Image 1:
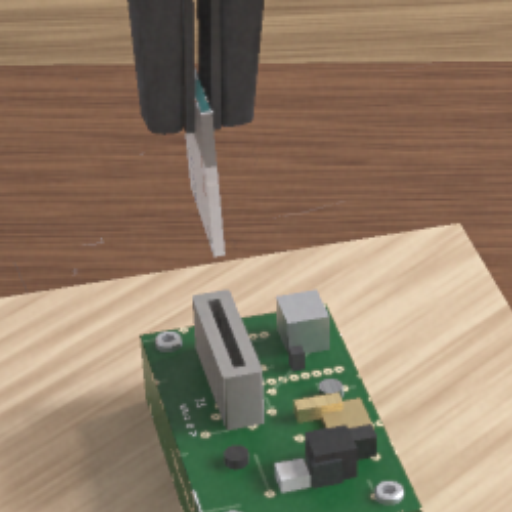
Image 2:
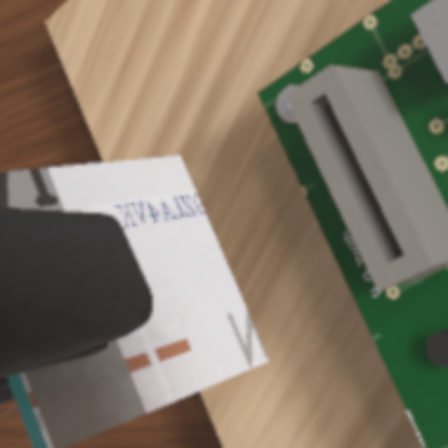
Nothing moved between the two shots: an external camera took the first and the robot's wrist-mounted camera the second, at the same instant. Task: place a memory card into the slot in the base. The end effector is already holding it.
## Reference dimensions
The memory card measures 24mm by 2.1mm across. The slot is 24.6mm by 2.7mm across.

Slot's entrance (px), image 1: (226, 332)
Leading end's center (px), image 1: (207, 221)
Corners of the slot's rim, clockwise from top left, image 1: (207, 300), (219, 298), (246, 365), (233, 368)
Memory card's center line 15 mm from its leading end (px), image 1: (201, 156)
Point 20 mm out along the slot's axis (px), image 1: (221, 253)
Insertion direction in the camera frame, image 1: [-0.01, 0.75, 0.66]
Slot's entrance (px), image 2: (355, 176)
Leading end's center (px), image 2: (217, 259)
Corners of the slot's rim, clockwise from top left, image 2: (309, 102), (325, 92), (404, 255), (387, 263)
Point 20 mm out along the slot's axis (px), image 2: (279, 181)
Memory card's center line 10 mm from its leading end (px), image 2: (159, 274)
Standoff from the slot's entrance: 32.9 mm
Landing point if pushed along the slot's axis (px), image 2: (355, 235)
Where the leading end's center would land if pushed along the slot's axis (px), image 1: (216, 354)
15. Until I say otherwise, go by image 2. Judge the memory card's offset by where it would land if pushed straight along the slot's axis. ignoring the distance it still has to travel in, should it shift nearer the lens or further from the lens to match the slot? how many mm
nearer the lens, 1.0 mm
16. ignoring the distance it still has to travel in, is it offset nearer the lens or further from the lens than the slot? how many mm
further from the lens, 1.0 mm
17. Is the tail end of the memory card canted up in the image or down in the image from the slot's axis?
Down
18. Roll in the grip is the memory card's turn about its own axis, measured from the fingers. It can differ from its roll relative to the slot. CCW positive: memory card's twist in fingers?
-4°
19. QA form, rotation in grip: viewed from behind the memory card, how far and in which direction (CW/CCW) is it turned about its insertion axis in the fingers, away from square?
4° CW
